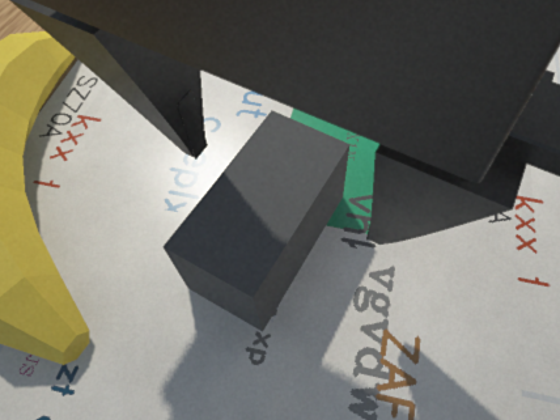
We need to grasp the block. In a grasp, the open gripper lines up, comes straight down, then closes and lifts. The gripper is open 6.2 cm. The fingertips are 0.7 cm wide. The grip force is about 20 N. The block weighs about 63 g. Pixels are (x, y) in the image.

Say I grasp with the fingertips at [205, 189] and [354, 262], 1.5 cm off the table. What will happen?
It's held firmly, and lifts cleanly.
